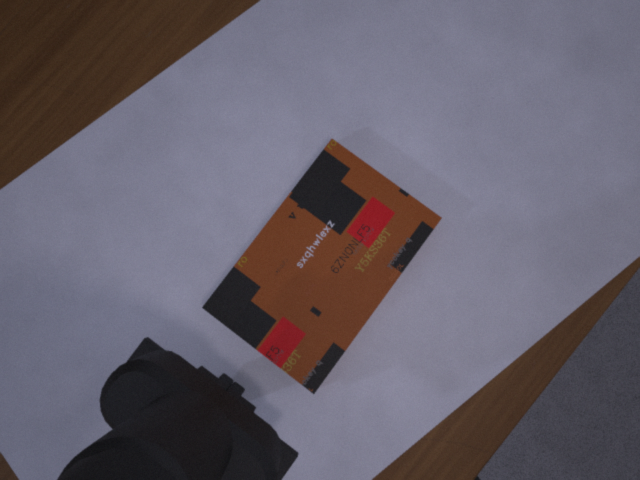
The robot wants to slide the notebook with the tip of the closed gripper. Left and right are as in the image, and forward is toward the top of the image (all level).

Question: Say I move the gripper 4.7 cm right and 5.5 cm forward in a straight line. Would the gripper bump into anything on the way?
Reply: Yes.
